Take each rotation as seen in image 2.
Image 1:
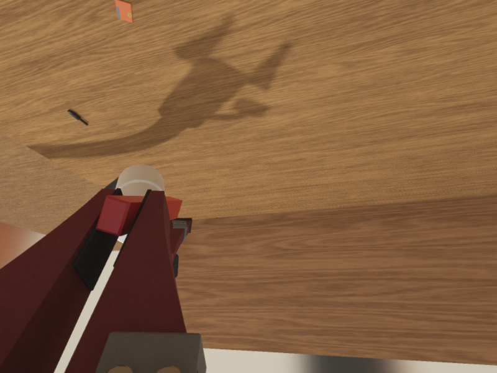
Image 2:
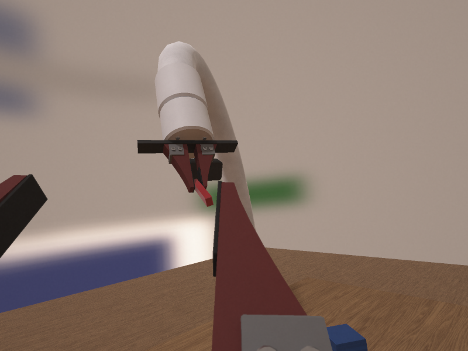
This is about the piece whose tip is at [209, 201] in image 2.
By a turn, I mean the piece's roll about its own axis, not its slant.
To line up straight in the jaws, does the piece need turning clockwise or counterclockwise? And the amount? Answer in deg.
clockwise, 15°
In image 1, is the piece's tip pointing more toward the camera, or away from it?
away
